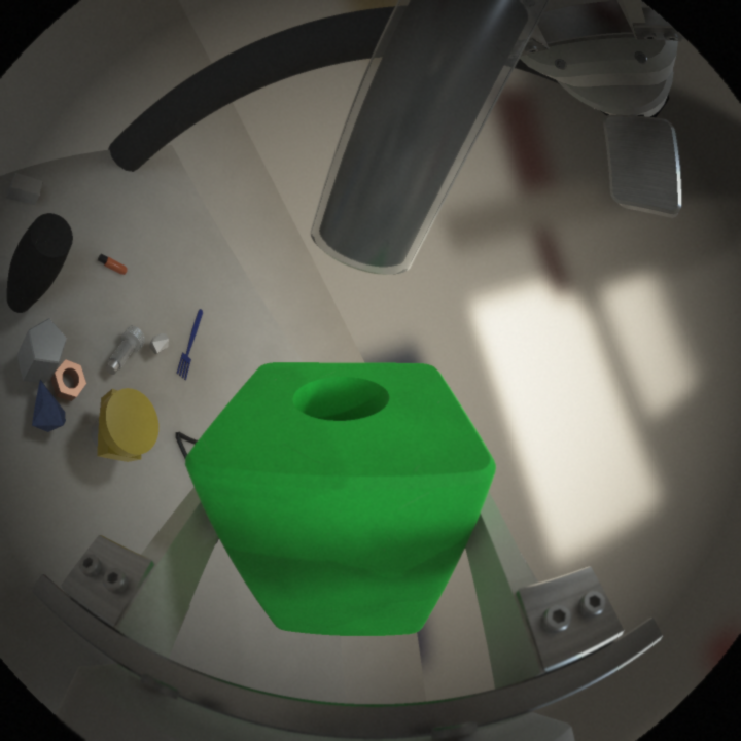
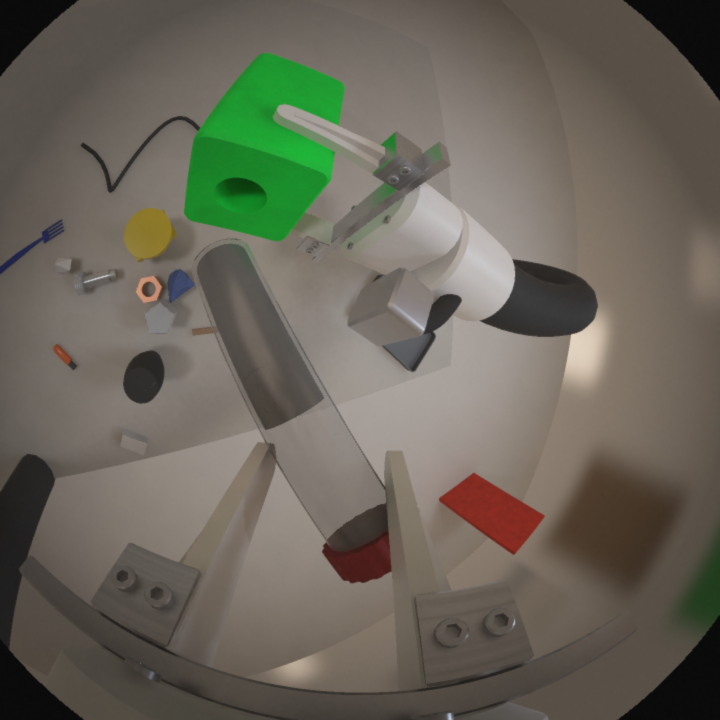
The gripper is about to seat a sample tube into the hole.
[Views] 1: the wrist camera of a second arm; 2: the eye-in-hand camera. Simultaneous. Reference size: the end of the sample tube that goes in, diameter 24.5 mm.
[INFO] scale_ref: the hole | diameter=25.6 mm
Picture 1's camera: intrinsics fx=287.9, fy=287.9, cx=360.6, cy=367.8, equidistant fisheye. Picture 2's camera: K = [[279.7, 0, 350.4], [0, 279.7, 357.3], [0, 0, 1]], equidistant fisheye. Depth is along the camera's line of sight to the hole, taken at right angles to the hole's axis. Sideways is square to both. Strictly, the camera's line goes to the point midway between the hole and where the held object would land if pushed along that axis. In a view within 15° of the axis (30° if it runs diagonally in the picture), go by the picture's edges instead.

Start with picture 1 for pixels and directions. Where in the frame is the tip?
(360,247)

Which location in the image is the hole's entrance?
(341,395)

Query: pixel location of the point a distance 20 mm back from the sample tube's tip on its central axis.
(393,168)

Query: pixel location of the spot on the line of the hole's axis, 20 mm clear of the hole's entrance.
(339,320)

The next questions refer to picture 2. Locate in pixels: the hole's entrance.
(240,196)

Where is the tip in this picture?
(221,260)

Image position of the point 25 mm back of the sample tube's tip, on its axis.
(242,310)

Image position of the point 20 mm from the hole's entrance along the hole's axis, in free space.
(229,230)

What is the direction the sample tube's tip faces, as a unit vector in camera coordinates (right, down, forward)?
[-0.51, -0.84, 0.19]

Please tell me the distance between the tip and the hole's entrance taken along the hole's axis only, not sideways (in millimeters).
37.6 mm

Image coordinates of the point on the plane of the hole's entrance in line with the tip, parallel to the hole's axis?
(242,189)

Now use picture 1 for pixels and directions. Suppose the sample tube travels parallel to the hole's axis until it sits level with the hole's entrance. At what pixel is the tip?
(359,395)

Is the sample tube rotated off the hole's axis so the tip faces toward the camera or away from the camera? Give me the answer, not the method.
away

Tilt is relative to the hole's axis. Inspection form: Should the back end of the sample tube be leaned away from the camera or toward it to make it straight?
The back end should be leaned 29° away from the camera.

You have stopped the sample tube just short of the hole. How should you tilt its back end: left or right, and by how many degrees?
Left, 18°

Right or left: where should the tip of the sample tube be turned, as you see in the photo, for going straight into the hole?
right
